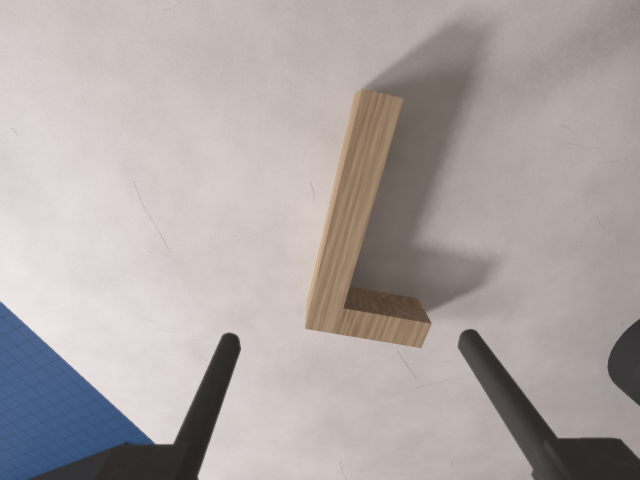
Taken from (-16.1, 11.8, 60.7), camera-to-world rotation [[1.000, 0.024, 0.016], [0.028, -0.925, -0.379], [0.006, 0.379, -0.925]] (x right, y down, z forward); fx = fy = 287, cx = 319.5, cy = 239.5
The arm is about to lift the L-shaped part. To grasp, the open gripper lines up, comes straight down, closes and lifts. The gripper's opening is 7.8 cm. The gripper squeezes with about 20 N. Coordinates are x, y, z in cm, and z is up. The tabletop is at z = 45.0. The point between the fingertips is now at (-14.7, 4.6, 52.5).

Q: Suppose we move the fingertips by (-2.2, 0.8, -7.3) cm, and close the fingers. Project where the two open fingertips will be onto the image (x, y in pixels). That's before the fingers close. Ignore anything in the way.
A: (233, 242) and (367, 240)

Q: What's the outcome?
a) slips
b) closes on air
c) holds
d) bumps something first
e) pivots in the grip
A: c

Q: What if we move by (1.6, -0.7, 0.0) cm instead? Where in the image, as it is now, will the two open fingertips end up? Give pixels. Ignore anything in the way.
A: (284, 357) and (494, 354)

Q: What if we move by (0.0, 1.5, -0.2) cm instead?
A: (239, 301) and (462, 298)
